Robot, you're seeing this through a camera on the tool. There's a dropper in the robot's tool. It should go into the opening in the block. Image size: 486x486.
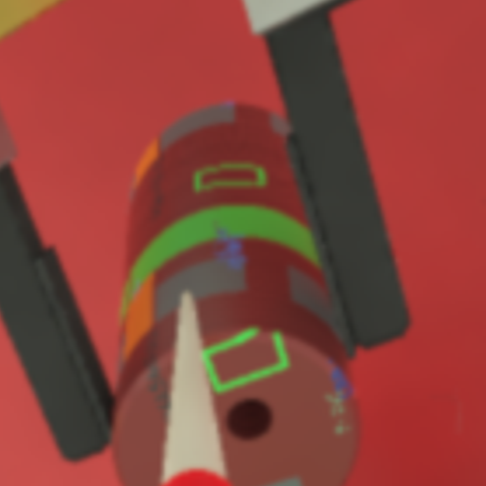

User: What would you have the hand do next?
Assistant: Swing the dropper's back end 6.3° away from the camera, pivoting on its tip. Shift the dropper 8 mm right and 24 mm away from the camera. Then guide it straight in.
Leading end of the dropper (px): (187, 297)
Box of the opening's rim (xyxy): [225, 398, 273, 440]
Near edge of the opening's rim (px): (249, 398)
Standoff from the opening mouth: 8 mm
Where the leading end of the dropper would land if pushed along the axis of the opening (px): (187, 270)
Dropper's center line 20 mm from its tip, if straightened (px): (187, 378)
